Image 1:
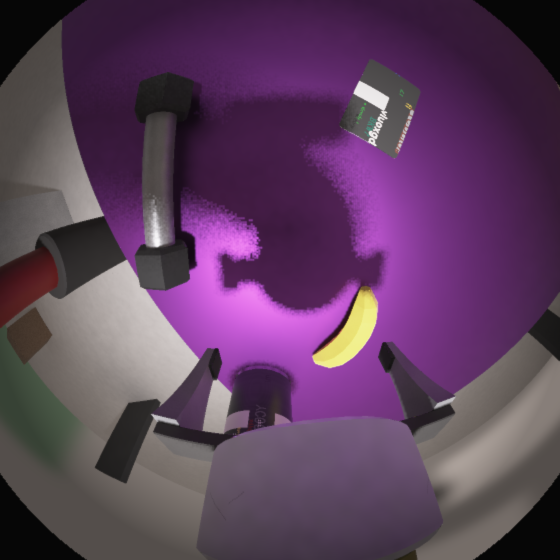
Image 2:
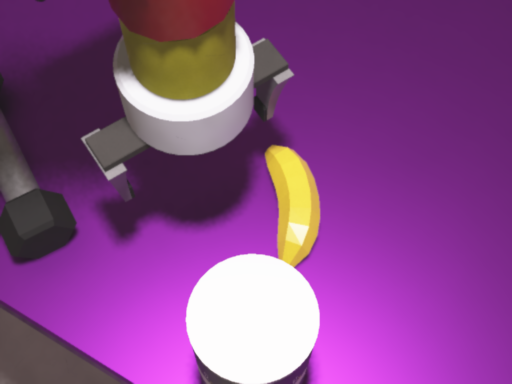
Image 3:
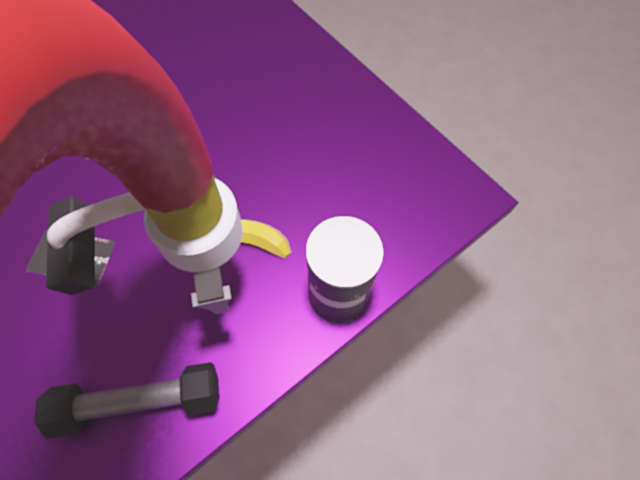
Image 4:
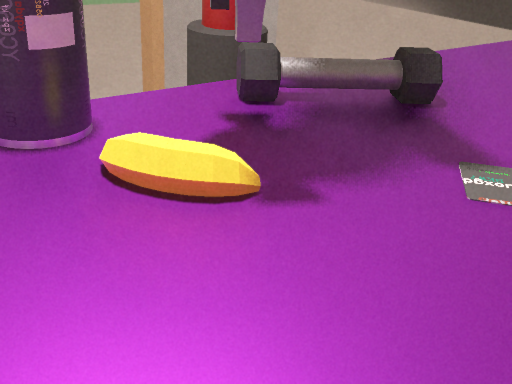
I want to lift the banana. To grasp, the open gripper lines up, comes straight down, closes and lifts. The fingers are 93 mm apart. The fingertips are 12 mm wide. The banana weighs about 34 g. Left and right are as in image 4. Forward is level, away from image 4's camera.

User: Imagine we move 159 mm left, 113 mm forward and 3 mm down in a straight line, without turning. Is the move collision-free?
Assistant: No
